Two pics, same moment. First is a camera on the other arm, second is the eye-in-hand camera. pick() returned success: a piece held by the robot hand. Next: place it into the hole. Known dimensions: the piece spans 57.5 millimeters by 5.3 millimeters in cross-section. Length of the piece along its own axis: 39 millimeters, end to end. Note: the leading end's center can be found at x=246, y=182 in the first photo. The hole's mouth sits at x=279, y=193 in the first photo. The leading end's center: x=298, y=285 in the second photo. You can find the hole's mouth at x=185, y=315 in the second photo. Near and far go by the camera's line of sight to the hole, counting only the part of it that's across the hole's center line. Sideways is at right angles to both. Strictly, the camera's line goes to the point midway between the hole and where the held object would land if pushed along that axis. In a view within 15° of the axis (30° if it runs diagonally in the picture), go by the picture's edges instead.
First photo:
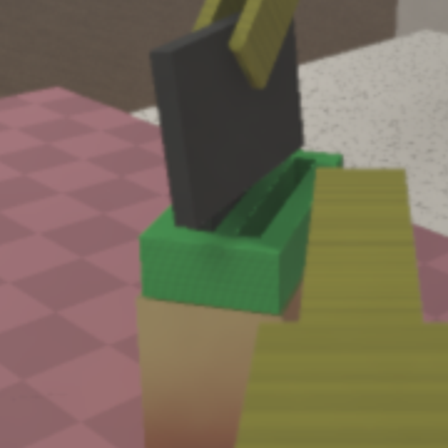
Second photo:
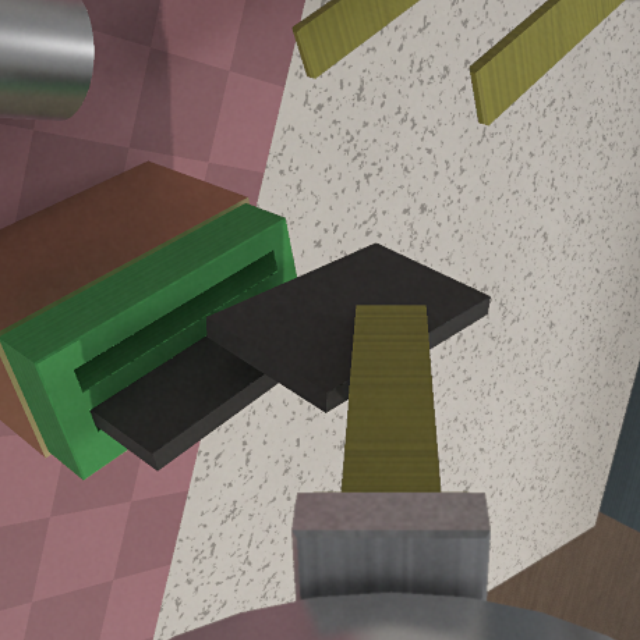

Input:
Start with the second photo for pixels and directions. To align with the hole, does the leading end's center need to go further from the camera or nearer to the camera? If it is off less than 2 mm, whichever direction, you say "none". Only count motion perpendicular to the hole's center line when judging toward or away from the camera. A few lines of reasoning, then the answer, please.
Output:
The second photo: leading end at x=298, y=285, hole at x=185, y=315
The first photo: leading end at x=246, y=182, hole at x=279, y=193
Let g be the gap along the axis, d the offset away from the second photo's camera, and s the offset downward in the second photo
s ≈ -18.7 mm
In the second photo it looks 20.4 mm out along the axis: 0.67 g + 0.74 d + 0.05 s = 20.4
In the first photo it looks 2.5 mm out along the axis: 0.93 g - 0.16 d + 0.33 s = 2.5
Solving: g = 12.4 mm, d = 17.6 mm
So: Nearer
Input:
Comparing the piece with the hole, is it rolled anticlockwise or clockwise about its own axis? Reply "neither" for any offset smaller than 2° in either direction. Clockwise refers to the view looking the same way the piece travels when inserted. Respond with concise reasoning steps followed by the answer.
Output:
Across its leading end, its midline runs from x=297, y=294 to x=298, y=276
Matched to the hole, that would run from x=299, y=293 to x=297, y=276
So it's rolled about 10° clockwise
So: Clockwise
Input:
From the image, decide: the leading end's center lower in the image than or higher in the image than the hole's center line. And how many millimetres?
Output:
Higher, 18.7 mm
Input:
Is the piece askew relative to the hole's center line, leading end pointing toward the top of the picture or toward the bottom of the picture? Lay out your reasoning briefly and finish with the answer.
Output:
Leading end at x=298, y=285
10 mm back along its center line: x=326, y=300
If it were straight, that would be at x=326, y=297
The difference has a component of 2.5 px toward the bottom of the picture
At about 4.1 px/mm, that's 2.5 / 4.1 = 0.6 mm
Its tail end leans asin(0.6 / 10) = 3° that way, so its leading end points toward the top of the picture
So: Up
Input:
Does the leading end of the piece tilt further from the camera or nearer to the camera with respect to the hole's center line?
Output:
Nearer
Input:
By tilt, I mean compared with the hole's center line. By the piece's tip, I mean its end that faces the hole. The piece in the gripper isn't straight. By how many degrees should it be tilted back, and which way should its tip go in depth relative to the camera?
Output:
5°, tip away from the camera
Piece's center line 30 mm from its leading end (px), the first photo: x=231, y=58
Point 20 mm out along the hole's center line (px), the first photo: x=279, y=121
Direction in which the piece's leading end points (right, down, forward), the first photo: [0.06, 0.91, 0.41]
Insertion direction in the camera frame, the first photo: [-0.04, 0.91, 0.42]
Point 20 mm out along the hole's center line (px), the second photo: x=238, y=344
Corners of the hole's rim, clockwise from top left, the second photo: x=74, y=370, x=273, y=250, x=277, y=271, x=82, y=392
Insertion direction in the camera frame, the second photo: [-0.74, -0.29, 0.60]
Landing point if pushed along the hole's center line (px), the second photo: x=265, y=271
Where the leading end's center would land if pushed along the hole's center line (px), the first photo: x=246, y=230
